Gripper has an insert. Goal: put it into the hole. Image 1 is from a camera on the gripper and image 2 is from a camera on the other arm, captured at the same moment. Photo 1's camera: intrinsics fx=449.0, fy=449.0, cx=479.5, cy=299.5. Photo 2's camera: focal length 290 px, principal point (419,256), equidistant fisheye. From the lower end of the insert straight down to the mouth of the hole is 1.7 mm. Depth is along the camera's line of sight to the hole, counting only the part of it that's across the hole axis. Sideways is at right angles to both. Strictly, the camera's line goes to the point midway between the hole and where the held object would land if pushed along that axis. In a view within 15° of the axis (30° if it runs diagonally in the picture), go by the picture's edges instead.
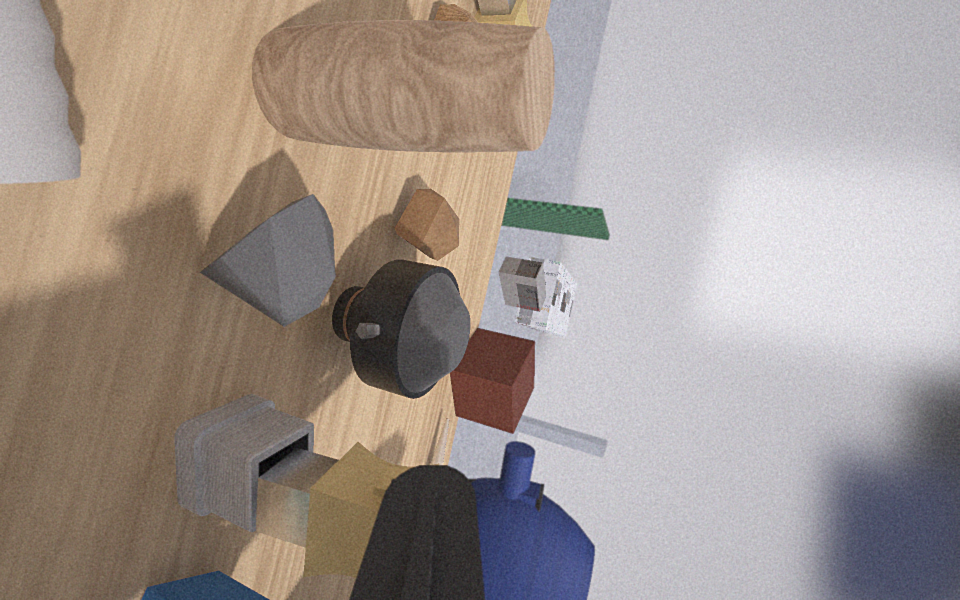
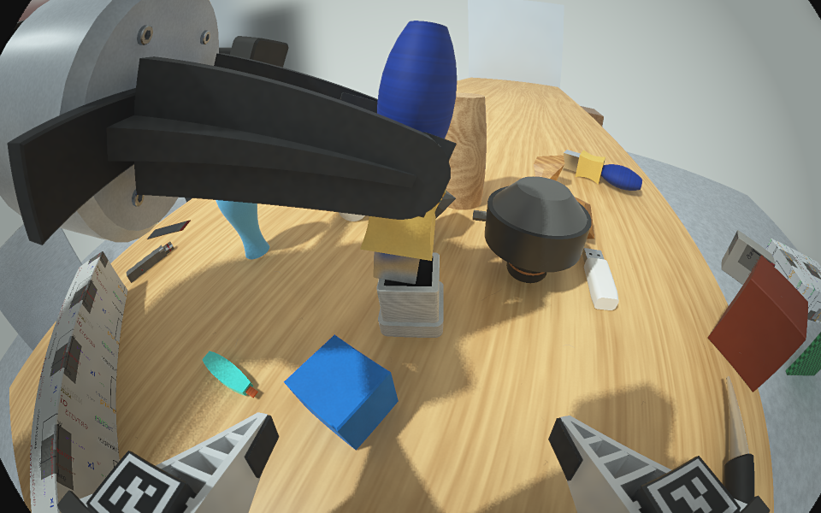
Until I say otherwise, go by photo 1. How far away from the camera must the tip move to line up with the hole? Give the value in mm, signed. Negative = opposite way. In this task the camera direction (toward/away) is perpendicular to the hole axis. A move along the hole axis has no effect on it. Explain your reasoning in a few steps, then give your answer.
Photo 1: tip at (276,487), hole at (284,474)
Photo 2: tip at (397,267), hole at (409,270)
Let g be the gap along the axis, d the offset away from photo 1's camera, and s the offset downward in photo 1
s ≈ 3.7 mm
In photo 1 it looks -0.5 mm out along the axis: 0.81 g + 0.59 d - 0.01 s = -0.5
In photo 2 it looks 1.4 mm out along the axis: 0.75 g - 0.53 d - 0.39 s = 1.4
Solving: g = 1.6 mm, d = -3.0 mm
Final answer: 3.0
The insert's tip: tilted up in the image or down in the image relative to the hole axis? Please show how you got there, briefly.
Tip at (276,487)
50 mm back along its center line: (445,538)
If it were straight, that would be at (432,557)
The difference has a component of 22.1 px up in the image
At about 4.56 px/mm, that's 22.1 / 4.56 = 4.8 mm
Its tail end leans asin(4.8 / 50) = 6° that way, so its tip points down in the image
Final answer: Down
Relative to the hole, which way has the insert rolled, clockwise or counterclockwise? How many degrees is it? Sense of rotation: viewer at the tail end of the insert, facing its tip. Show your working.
Across its tip, its midline runs from (274,510) to (277,462)
Matched to the hole, that would run from (275,510) to (276,463)
So it's rolled about 2° clockwise
Final answer: Clockwise, 2 deg
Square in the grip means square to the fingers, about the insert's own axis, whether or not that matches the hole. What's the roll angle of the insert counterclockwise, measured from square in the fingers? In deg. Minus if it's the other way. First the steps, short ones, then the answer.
Across its tip, its midline runs from (274,510) to (277,462)
Square in the fingers, that would run from (279,505) to (272,468)
So it's rolled about 17° clockwise
Final answer: -17
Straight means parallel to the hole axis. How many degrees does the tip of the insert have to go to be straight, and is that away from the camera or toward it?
8°, away from the camera
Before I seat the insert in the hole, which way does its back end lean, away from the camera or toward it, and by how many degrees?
Away from the camera, by 8 degrees.
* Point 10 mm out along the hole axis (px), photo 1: (311,486)
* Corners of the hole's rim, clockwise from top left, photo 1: (258,462), (308,432), (307,485), (258,521)
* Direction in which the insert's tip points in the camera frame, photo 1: [-0.96, -0.19, 0.19]
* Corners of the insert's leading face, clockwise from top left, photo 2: (382,252), (418,258), (414,284), (374,277)
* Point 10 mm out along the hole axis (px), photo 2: (408,250)
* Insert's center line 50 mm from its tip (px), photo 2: (411,146)
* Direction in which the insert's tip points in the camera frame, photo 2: [-0.13, 0.75, 0.65]
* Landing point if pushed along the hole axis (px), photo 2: (397,270)
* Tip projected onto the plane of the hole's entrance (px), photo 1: (271,485)
